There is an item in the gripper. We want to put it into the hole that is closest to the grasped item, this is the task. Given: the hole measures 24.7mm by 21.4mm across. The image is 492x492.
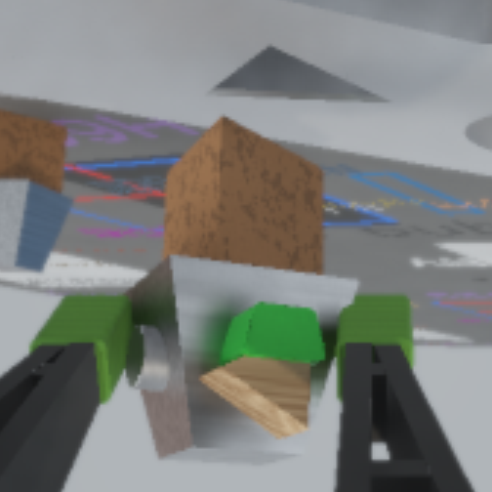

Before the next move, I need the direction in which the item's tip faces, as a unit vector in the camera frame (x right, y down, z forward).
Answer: [0.00, -0.97, 0.23]
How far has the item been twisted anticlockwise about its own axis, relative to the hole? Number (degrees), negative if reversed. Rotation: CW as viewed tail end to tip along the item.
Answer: -1.9
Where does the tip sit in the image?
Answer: (238, 151)
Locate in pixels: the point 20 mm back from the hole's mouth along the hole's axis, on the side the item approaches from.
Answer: (278, 228)
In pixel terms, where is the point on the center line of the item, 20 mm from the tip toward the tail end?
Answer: (234, 291)
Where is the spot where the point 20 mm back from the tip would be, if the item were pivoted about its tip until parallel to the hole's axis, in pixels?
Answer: (226, 294)
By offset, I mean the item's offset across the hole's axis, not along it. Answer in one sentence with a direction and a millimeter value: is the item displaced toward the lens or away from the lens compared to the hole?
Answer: It is displaced 4.9 mm away from the lens.
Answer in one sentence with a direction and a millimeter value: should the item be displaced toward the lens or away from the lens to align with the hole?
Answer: It should be displaced 4.9 mm toward the lens.
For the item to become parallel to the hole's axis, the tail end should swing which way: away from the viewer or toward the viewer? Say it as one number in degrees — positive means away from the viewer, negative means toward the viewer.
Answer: 9.3
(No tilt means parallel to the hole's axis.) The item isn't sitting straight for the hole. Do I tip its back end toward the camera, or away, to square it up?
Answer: Away
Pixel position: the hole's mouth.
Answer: (289, 82)
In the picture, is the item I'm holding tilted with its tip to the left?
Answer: Yes
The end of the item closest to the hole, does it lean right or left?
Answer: It leans left.
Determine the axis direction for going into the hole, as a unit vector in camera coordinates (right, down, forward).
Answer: [0.07, -0.99, 0.08]
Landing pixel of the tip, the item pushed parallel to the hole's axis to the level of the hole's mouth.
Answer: (242, 88)
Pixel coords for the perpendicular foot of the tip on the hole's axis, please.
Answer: (284, 147)
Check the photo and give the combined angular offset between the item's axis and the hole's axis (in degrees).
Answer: 9.7
